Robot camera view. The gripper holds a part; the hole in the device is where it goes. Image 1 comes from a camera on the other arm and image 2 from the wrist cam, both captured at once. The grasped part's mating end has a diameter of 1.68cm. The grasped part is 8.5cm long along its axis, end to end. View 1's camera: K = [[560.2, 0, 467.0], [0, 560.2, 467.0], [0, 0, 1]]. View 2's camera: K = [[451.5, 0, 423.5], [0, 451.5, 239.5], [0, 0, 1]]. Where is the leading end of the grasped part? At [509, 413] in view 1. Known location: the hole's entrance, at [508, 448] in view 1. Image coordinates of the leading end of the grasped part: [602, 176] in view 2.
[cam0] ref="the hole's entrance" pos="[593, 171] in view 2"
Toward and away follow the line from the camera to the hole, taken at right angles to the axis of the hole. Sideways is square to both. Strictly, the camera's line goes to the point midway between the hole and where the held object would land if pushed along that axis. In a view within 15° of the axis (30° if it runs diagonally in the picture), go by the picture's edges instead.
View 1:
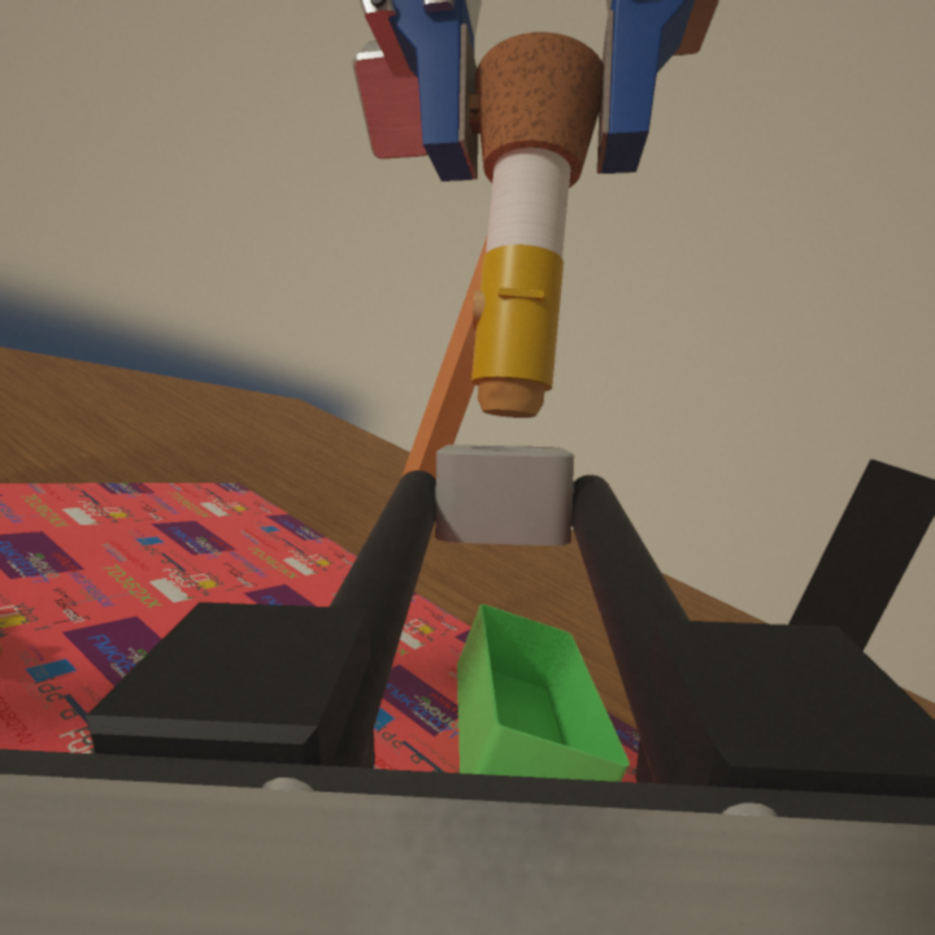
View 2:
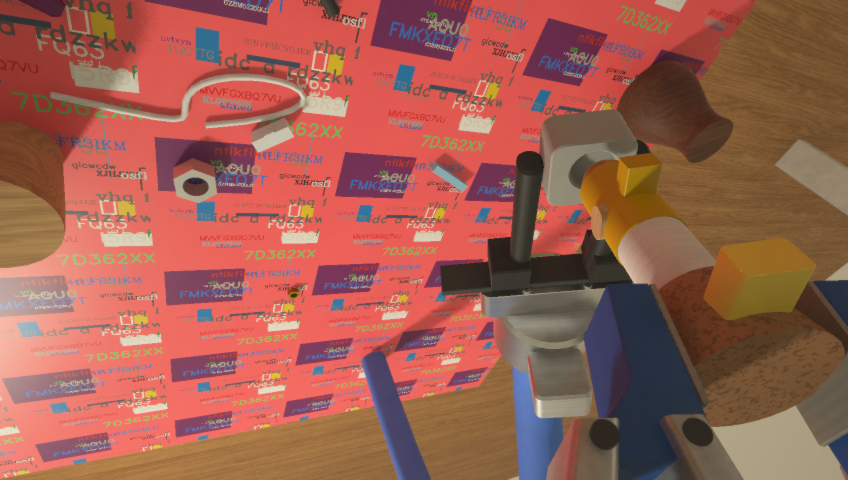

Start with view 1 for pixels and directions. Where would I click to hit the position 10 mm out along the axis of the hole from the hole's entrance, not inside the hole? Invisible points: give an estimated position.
[509, 407]

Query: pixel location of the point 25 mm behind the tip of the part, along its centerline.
[518, 316]

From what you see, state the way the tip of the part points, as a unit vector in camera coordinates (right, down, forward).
[-0.10, 0.99, -0.04]

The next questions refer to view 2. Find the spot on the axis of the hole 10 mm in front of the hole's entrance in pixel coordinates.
[601, 188]

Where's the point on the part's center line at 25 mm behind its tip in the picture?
[631, 216]

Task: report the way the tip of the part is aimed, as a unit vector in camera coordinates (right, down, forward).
[-0.06, -0.61, 0.79]

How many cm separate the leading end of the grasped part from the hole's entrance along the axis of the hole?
0.85 cm

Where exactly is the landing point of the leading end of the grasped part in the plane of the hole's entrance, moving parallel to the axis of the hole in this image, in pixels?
[595, 162]

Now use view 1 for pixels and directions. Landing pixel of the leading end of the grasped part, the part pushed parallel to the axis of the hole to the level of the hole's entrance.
[508, 447]

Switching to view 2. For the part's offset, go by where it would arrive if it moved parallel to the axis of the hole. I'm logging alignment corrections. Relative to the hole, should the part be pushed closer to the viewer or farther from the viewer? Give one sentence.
It should be pushed farther from the viewer.

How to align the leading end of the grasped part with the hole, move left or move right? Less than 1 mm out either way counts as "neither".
left

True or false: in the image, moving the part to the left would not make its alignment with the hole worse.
True

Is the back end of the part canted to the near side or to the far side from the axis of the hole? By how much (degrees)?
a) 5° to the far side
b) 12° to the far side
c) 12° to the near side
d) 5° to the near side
d

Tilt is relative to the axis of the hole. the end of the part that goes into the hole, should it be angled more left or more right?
right

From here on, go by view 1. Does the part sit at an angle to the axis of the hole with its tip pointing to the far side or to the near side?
near side

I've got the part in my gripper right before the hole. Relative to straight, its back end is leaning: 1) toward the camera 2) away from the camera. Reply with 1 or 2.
2

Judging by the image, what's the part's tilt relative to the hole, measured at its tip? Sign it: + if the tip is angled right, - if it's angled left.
-4°

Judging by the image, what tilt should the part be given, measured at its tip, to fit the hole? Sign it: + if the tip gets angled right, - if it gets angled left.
4°
